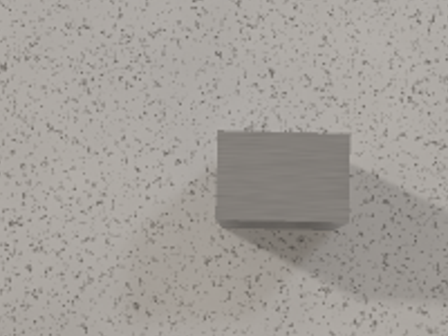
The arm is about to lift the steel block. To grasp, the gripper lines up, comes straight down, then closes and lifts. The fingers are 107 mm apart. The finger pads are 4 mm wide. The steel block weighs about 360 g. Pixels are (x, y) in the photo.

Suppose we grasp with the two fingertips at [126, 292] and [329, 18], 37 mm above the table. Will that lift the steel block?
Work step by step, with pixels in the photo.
Way in: clear.
The fingers overlap it by 5 mm from their tips.
They meet a corner or a slope.
That's too steep for friction to hold.
Answer: No
